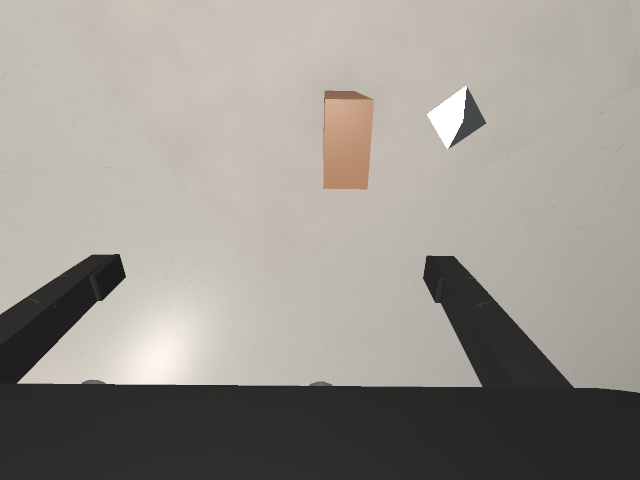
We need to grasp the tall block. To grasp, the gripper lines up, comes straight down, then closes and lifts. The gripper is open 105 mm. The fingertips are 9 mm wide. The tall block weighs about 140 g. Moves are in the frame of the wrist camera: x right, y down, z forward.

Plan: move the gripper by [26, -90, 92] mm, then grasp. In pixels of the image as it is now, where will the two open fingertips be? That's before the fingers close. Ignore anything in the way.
[250, 108] and [419, 108]

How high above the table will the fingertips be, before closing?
94 mm

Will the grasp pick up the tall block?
Yes.
